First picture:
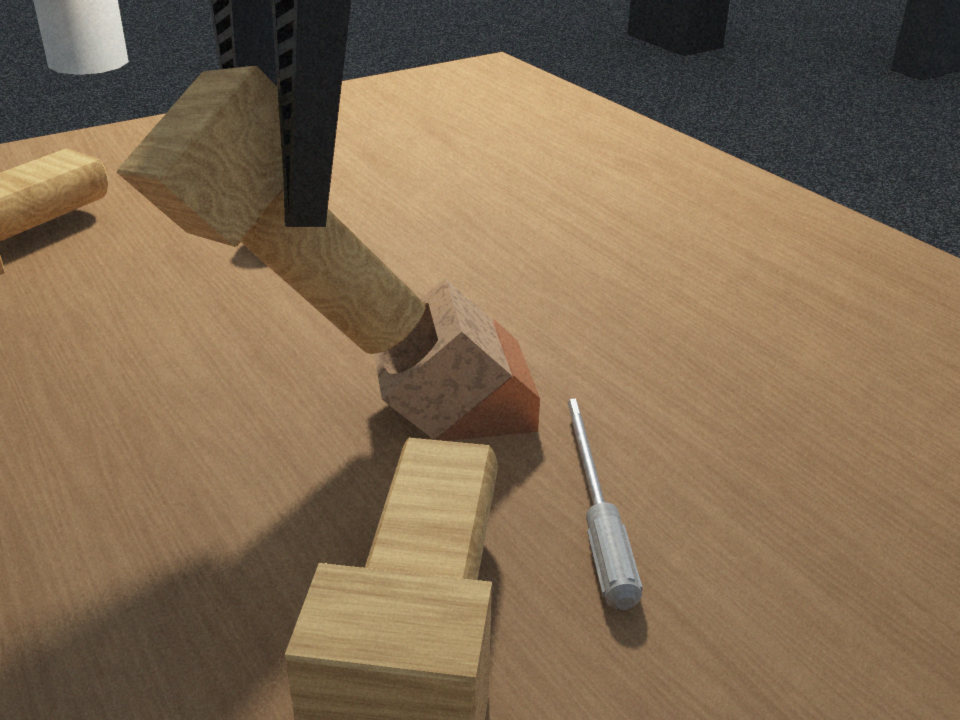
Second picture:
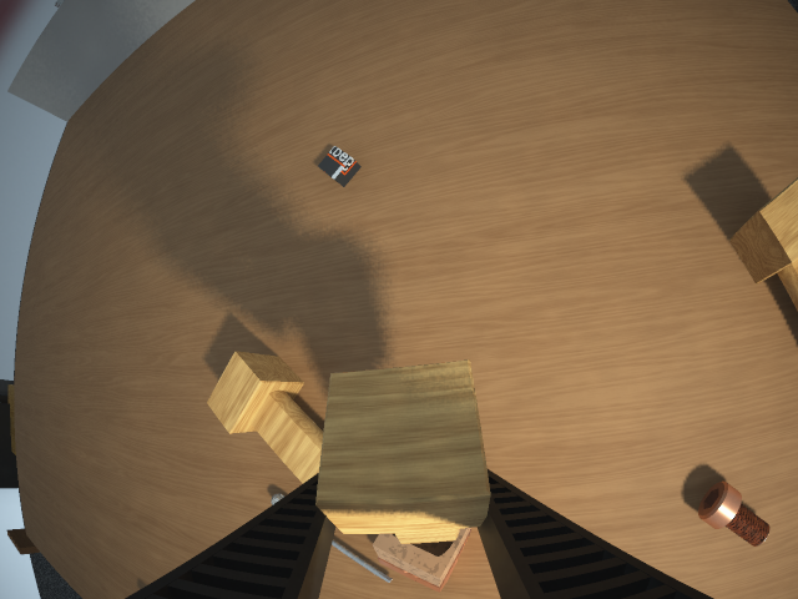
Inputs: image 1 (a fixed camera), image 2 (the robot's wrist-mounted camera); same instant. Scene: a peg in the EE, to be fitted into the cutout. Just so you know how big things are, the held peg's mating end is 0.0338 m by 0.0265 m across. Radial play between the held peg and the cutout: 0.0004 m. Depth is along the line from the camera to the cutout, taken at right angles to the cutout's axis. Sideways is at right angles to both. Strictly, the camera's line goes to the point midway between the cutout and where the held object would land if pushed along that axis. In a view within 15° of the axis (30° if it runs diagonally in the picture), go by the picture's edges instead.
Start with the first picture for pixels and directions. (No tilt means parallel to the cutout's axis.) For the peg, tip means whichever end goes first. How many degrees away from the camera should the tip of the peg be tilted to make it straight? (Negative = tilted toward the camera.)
-2.9°
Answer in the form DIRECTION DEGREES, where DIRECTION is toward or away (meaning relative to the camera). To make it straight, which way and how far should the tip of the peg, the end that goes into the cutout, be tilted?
toward 2.9
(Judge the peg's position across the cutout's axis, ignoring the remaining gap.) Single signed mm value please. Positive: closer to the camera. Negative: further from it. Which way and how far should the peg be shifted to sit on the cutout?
2.3
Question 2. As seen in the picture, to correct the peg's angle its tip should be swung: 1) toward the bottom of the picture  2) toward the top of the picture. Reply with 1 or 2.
2
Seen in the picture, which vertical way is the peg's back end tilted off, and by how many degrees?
Up, 2.8°
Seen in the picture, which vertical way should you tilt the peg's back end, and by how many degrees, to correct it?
Down, 2.8°
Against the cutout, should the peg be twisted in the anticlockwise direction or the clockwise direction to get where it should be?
clockwise
